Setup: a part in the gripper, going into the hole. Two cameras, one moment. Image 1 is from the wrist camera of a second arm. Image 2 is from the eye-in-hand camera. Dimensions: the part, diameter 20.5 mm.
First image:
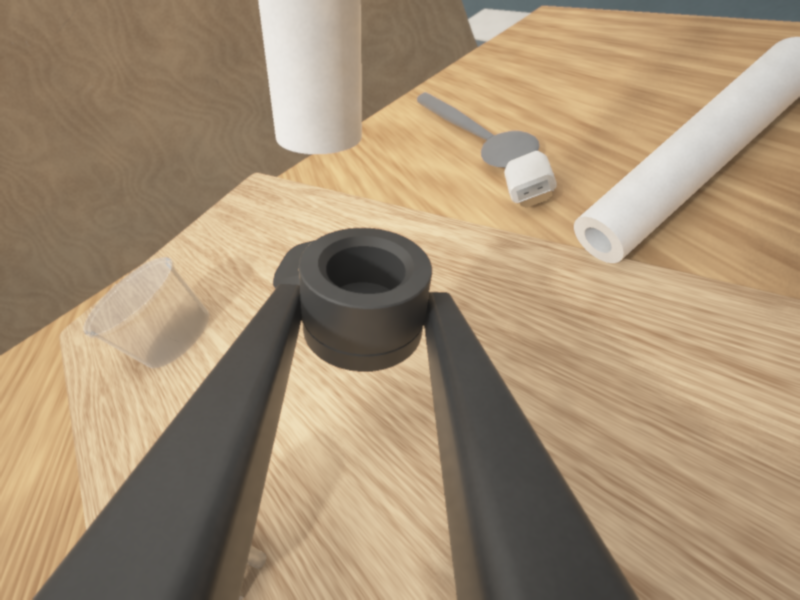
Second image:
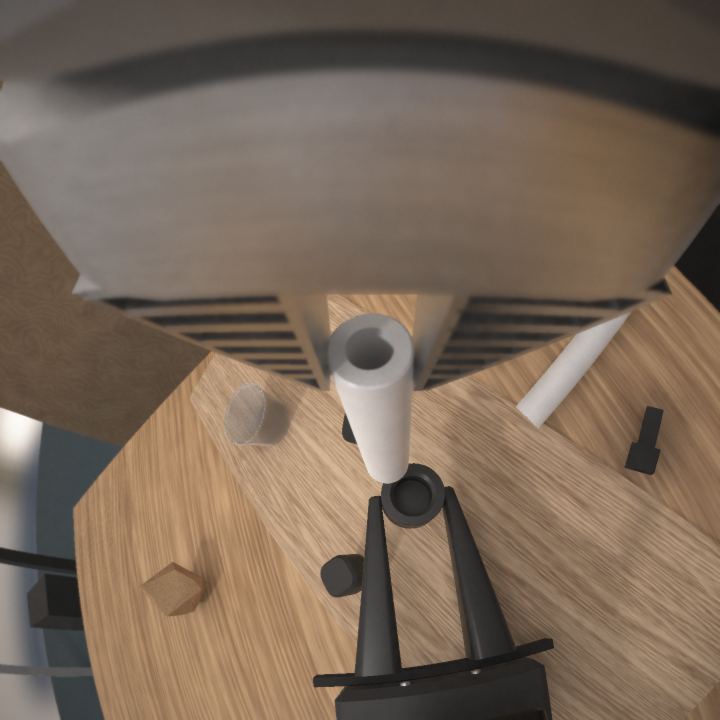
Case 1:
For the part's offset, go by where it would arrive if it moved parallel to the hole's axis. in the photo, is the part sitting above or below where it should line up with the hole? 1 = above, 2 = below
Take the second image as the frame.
1

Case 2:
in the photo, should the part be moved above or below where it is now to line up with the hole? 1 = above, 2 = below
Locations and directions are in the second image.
2

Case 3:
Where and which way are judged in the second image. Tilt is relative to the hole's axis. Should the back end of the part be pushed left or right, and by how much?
Right, 2.4°

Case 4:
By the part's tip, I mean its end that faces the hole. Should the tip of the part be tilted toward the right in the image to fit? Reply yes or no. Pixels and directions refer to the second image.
no

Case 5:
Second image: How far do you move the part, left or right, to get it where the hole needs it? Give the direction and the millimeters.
14.1 mm right
